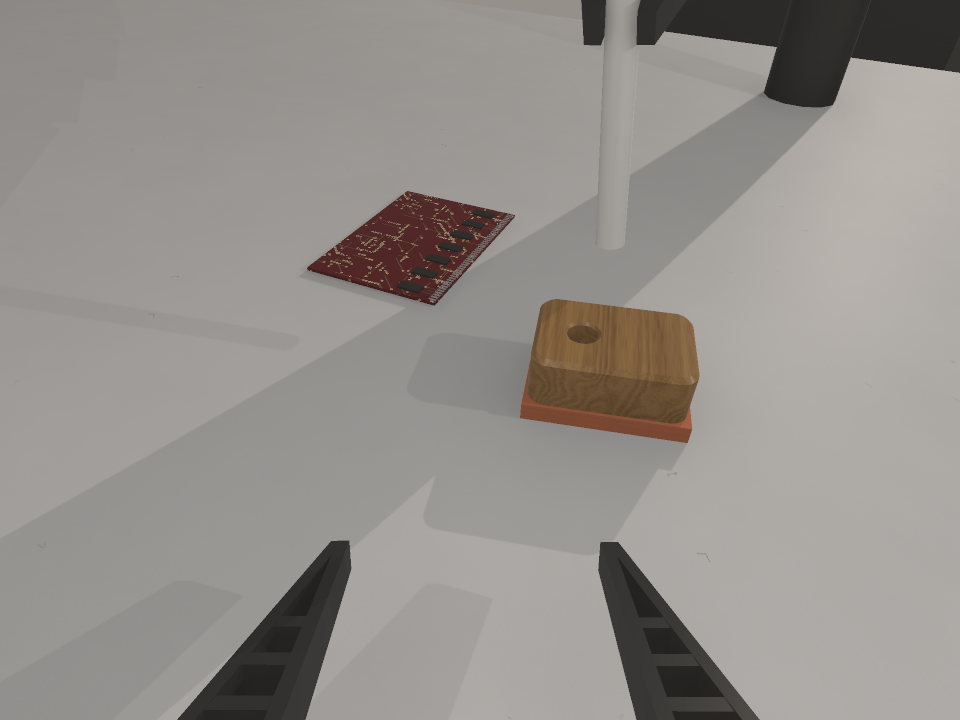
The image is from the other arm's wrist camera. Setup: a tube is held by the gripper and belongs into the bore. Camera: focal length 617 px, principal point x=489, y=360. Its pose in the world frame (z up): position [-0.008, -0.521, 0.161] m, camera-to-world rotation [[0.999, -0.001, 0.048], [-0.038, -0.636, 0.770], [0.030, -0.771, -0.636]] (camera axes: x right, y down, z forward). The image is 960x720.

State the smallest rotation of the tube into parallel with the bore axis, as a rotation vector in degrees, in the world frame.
[2, 5, 0]
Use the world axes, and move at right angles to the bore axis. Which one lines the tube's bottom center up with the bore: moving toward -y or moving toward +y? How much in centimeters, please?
0.11 cm +y
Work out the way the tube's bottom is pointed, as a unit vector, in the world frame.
[0.09, -0.04, -0.99]
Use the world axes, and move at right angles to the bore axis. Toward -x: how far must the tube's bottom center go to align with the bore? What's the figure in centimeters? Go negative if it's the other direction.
0.39
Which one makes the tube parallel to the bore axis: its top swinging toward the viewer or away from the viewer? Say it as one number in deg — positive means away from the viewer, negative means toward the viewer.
-1
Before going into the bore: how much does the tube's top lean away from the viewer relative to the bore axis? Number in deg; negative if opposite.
1
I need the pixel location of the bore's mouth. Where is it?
x=583, y=332
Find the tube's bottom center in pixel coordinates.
x=610, y=243
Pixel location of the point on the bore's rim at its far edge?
x=584, y=323
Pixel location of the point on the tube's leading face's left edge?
x=595, y=242
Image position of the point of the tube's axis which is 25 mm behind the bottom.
x=614, y=167
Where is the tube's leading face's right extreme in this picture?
x=624, y=243
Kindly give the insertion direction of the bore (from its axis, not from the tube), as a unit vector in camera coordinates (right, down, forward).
[-0.03, 0.77, 0.64]
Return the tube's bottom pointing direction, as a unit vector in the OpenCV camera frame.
[0.07, 0.79, 0.61]
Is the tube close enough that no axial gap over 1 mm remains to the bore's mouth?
no
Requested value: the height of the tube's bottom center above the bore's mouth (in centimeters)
3.70
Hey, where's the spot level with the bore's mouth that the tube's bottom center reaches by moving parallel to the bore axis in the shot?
x=594, y=334
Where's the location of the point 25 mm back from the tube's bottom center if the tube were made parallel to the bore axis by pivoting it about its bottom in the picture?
x=623, y=168
